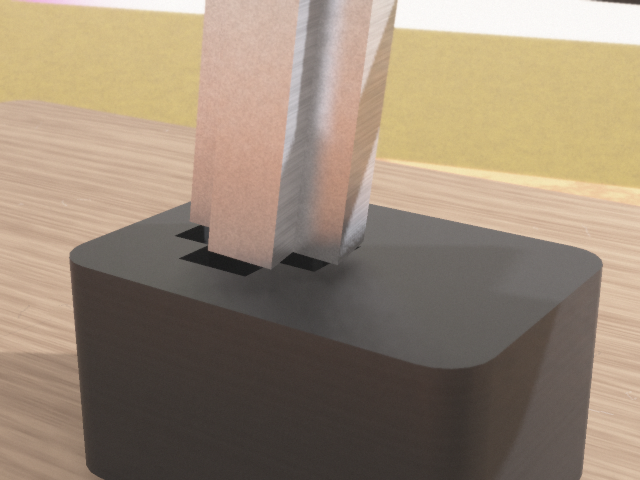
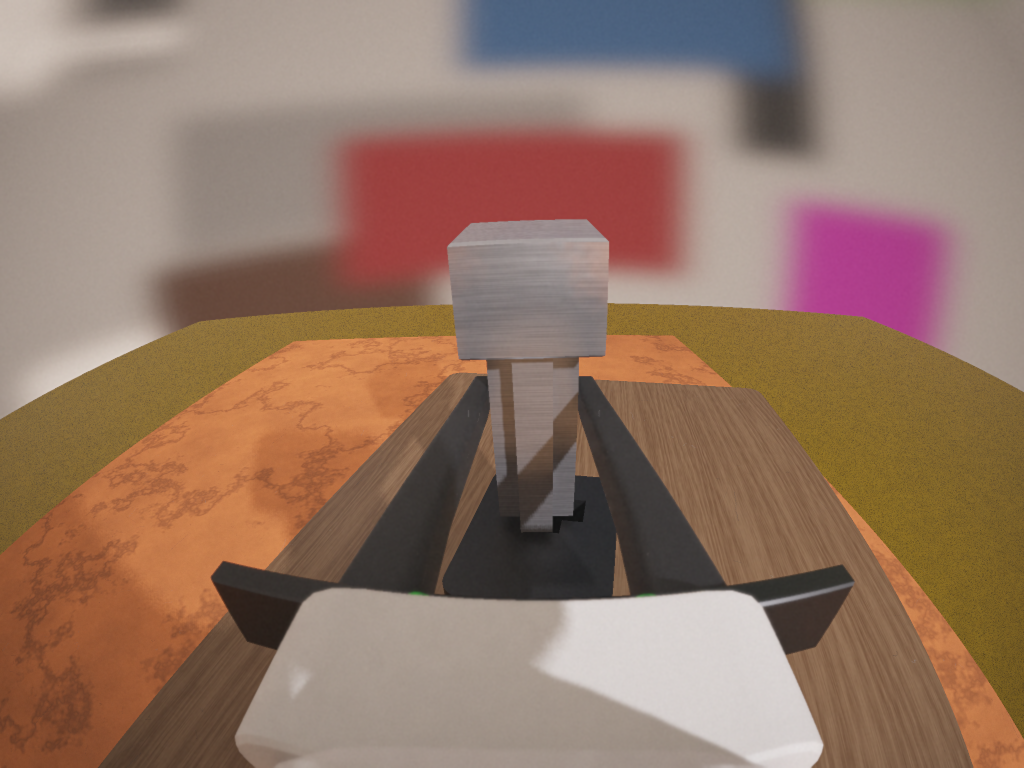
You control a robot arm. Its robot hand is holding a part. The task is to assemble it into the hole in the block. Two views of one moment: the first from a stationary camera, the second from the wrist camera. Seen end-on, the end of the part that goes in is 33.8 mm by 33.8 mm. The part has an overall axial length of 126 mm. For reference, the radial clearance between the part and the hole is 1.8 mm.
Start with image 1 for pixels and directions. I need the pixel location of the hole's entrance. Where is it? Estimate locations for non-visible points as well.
[266, 241]
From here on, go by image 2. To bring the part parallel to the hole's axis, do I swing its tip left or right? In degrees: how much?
1.1 degrees left
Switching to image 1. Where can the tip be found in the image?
[276, 231]
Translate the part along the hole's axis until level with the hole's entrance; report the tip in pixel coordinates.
[277, 252]
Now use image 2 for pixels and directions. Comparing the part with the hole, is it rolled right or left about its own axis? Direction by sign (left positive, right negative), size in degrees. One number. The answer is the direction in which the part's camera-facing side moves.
-10.5
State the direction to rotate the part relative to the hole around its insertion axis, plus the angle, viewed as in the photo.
clockwise, 10.5°
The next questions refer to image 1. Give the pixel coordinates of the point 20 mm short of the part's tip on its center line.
[286, 141]
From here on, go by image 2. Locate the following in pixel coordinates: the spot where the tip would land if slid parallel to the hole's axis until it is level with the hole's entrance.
[536, 513]
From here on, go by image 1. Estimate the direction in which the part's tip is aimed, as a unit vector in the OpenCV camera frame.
[-0.11, 0.90, 0.41]
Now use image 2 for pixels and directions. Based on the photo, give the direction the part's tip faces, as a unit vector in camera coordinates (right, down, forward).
[0.05, 0.88, 0.47]
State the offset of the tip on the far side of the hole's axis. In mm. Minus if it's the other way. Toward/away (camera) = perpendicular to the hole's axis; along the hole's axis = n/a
-5
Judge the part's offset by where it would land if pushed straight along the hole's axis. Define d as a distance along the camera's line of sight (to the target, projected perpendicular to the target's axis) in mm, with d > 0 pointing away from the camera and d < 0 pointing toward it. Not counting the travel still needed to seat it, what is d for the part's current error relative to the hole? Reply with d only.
-5
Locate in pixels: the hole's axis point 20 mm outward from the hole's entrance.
[547, 473]
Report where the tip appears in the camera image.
[536, 506]
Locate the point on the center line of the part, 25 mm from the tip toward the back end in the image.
[535, 465]
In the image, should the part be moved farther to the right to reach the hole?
Yes
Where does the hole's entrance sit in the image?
[546, 507]
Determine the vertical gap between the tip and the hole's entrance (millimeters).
5
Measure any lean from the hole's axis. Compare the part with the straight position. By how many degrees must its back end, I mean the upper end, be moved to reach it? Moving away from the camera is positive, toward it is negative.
+7.5°
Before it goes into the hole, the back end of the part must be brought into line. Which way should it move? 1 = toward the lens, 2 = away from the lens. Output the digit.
2
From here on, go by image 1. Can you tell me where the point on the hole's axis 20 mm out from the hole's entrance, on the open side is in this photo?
[264, 151]
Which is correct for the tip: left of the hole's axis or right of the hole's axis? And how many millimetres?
2 mm right
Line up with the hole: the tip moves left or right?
Left
